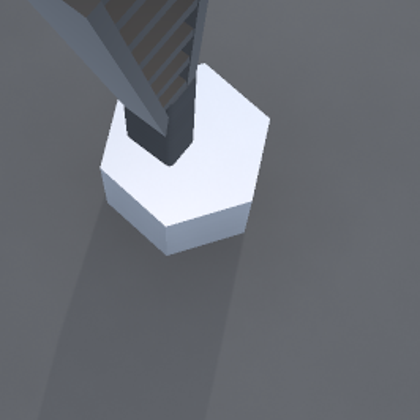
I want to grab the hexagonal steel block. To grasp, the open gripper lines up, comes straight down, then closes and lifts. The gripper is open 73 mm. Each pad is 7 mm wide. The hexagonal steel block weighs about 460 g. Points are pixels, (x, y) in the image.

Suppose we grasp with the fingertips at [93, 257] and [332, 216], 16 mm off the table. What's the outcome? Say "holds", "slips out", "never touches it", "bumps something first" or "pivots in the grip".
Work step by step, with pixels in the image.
Way in: clear.
The fingers overlap it by 18 mm from their tips.
They meet a corner or a slope.
That's too steep for friction to hold.
Answer: slips out
